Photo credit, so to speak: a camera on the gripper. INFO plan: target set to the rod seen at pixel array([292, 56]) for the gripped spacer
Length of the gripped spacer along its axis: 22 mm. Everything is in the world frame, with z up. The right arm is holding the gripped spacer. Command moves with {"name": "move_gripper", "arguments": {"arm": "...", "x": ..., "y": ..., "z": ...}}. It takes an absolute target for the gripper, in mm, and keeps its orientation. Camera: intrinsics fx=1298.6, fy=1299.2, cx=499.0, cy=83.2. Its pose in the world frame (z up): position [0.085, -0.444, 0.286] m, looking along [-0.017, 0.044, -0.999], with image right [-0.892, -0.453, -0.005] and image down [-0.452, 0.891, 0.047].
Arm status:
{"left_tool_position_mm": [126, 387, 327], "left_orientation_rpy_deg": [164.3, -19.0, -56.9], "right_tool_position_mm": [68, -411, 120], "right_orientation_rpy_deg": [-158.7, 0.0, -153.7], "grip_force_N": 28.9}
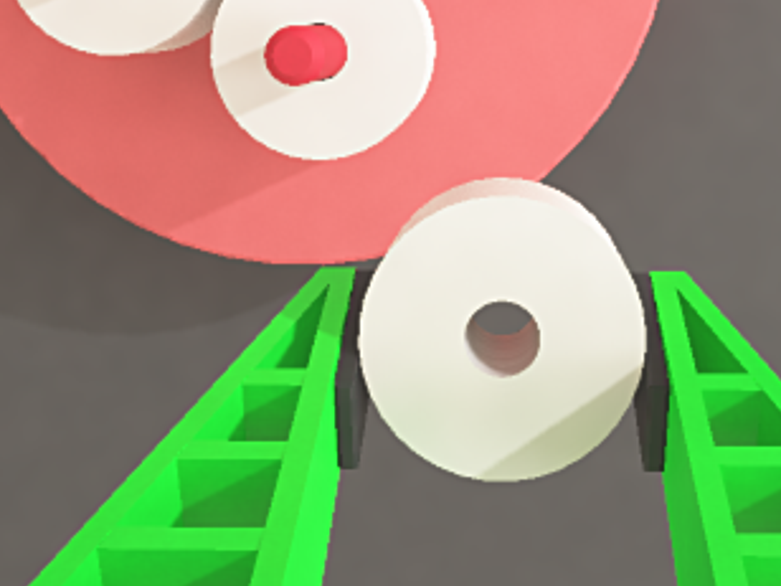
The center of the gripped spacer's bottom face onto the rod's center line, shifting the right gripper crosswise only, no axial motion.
{"name": "move_gripper", "arguments": {"arm": "right", "x": 107, "y": -427, "z": 120}}

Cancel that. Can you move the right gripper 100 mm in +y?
{"name": "move_gripper", "arguments": {"arm": "right", "x": 68, "y": -311, "z": 120}}
